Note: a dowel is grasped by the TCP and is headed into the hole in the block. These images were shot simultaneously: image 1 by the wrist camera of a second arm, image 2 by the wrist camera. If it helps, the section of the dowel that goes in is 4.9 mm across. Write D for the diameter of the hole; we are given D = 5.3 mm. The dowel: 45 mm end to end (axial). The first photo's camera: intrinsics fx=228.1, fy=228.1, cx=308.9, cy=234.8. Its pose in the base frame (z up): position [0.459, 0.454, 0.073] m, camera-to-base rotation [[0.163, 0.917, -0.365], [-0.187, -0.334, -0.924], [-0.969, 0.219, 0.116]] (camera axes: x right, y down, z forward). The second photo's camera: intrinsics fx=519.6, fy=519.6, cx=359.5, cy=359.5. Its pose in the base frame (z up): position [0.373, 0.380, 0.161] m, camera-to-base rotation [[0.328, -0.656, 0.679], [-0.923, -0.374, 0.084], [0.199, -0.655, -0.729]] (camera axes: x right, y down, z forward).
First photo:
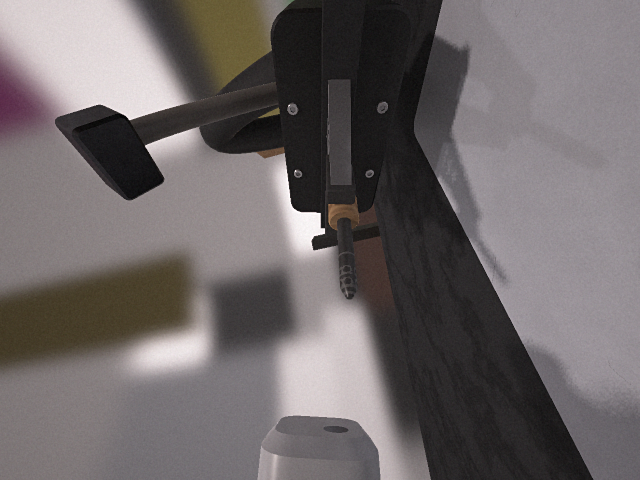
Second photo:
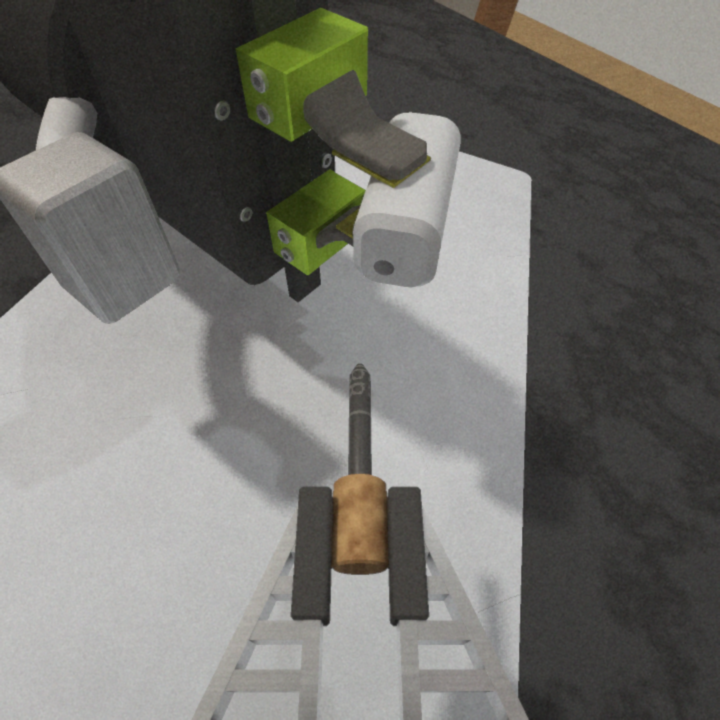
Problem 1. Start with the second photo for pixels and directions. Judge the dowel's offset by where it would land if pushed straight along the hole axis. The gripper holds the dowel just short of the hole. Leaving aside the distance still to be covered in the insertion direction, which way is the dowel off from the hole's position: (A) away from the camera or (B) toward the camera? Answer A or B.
A
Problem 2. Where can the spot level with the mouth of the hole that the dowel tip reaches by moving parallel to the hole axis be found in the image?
[382, 279]
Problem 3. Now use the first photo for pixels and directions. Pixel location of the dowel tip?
[349, 298]
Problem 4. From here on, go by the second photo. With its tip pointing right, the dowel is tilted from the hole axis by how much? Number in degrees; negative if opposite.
-12
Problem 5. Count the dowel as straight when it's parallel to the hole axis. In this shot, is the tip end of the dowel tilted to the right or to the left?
It's tilted to the left.
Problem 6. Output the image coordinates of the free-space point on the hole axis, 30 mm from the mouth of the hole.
[358, 364]
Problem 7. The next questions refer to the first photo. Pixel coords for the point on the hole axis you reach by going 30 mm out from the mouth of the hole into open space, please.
[334, 288]
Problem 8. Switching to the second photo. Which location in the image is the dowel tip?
[359, 365]
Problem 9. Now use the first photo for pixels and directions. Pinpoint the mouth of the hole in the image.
[335, 429]
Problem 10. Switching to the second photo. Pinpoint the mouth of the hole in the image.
[383, 267]
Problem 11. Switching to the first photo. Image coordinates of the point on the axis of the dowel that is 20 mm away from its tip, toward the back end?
[345, 240]
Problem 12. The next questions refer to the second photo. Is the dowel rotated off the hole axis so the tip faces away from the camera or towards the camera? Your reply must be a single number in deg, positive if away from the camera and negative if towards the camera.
+2
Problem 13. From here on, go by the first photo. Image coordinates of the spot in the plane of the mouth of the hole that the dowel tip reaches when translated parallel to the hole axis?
[355, 430]
